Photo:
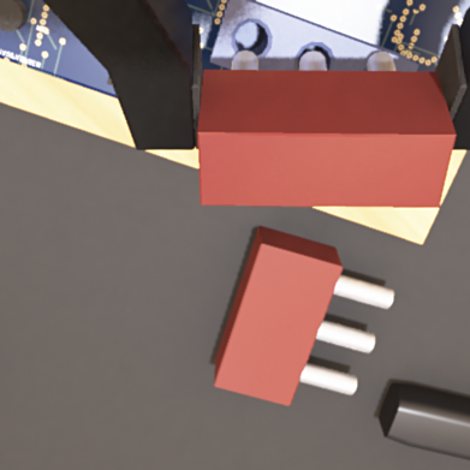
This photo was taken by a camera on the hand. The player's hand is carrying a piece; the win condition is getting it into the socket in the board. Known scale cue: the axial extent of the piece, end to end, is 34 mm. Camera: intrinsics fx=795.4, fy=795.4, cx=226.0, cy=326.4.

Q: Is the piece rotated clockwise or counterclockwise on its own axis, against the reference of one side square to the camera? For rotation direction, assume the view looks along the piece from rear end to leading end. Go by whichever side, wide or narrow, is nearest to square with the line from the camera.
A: clockwise
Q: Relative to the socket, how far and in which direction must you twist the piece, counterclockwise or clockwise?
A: Twist it 19° clockwise.
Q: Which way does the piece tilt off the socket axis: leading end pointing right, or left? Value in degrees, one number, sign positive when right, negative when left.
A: 1
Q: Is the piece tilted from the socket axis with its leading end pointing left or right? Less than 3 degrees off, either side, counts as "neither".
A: neither
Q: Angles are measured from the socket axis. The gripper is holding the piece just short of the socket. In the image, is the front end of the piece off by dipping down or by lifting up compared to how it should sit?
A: up
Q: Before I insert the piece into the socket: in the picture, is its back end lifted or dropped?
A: Dropped
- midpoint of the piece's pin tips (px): [312, 63]
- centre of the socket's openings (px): [314, 63]
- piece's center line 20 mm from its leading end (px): [318, 123]
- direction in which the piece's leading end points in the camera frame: [0.03, -0.72, 0.70]
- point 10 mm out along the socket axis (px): [320, 70]
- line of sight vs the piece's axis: 28 degrees
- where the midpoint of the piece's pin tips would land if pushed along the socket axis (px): [311, 62]
